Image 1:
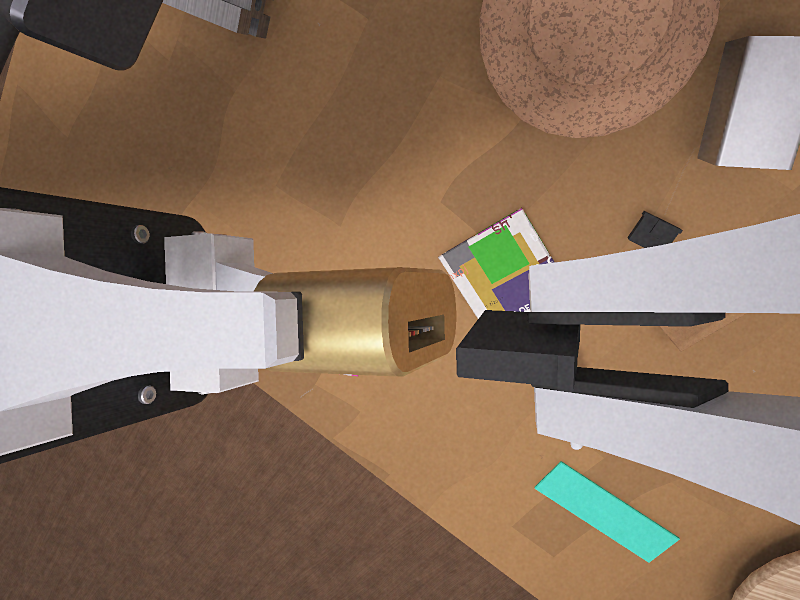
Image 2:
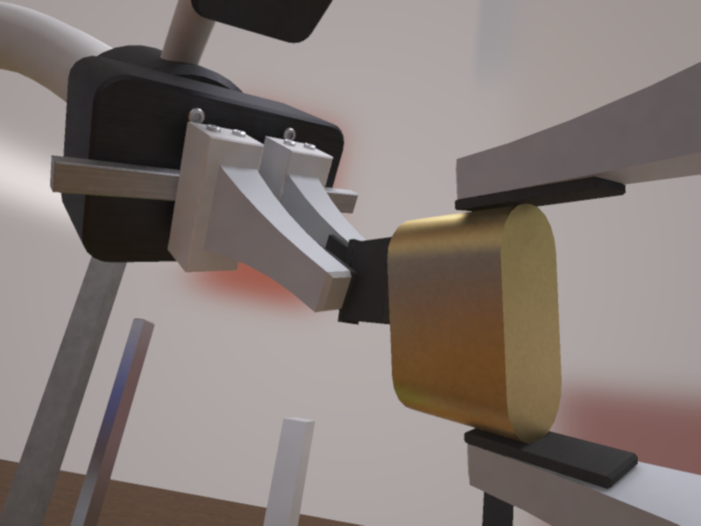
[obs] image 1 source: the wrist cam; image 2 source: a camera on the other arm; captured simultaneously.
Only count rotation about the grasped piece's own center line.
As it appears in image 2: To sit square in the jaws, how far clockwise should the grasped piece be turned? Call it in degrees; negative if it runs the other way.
-13
